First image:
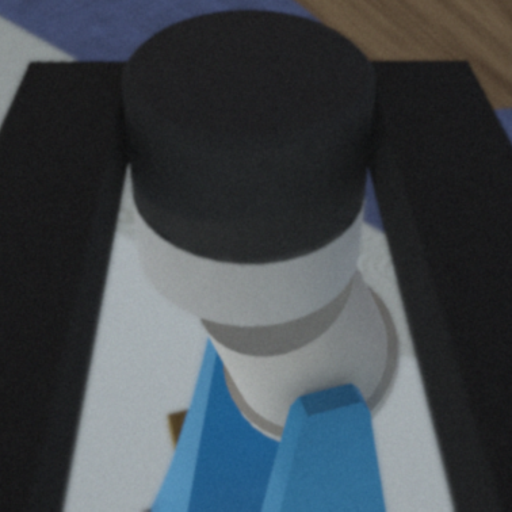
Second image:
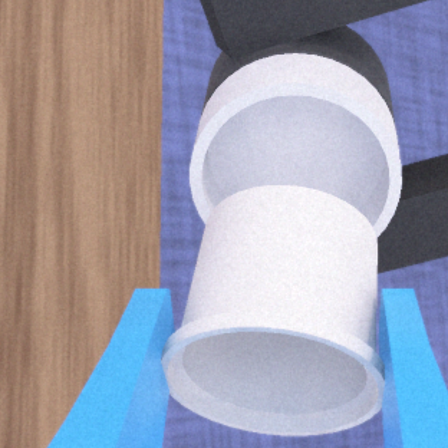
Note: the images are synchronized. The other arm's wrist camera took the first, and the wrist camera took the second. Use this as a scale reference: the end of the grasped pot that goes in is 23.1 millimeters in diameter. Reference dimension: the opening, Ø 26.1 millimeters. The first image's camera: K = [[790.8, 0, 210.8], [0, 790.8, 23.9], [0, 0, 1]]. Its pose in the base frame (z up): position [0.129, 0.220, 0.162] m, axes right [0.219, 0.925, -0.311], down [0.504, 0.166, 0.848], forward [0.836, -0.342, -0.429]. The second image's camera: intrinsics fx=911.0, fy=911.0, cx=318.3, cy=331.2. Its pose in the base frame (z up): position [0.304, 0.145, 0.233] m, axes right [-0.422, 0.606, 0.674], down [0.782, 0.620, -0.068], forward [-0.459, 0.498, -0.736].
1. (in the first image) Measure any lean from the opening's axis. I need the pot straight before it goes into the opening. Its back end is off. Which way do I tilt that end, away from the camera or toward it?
Toward the camera.
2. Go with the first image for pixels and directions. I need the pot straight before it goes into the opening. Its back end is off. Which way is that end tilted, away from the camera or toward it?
Away from the camera.
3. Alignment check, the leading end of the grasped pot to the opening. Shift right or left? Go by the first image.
left
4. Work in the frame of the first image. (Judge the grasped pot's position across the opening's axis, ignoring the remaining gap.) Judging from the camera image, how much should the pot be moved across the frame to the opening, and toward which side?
3 mm toward the left
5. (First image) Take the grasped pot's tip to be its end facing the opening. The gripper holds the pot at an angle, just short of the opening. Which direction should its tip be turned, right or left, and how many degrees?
Right, 17 degrees
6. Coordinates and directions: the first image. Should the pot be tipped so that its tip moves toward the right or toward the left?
Its tip should move toward the right.
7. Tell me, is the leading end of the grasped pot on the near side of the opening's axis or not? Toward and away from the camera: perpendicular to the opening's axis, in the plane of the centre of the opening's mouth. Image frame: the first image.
no
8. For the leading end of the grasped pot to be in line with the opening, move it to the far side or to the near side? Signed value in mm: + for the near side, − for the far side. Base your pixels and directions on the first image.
2
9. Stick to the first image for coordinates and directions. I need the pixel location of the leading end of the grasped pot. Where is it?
(271, 276)
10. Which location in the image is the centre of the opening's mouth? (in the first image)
(247, 235)
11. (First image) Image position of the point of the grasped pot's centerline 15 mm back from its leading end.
(299, 330)
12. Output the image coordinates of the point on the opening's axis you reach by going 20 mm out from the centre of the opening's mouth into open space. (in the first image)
(247, 339)
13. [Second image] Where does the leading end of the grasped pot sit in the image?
(291, 242)
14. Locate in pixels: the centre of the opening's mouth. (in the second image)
(295, 183)
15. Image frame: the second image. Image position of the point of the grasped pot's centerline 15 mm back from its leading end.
(279, 337)
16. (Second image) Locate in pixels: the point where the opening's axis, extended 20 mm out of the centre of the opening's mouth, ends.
(292, 265)
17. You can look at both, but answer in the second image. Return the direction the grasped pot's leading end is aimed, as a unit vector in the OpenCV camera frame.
[0.09, -0.85, 0.52]
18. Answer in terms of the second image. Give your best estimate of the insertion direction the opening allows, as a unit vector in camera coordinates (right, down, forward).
[0.00, -0.63, 0.78]
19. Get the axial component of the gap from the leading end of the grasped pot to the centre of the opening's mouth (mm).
9
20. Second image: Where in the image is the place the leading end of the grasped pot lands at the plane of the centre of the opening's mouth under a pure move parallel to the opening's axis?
(292, 206)
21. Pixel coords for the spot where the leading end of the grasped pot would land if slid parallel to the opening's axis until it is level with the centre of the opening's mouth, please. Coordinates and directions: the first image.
(272, 227)
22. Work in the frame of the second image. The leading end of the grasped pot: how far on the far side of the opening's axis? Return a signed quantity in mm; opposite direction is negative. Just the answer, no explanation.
4
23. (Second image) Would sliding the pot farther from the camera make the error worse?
Yes
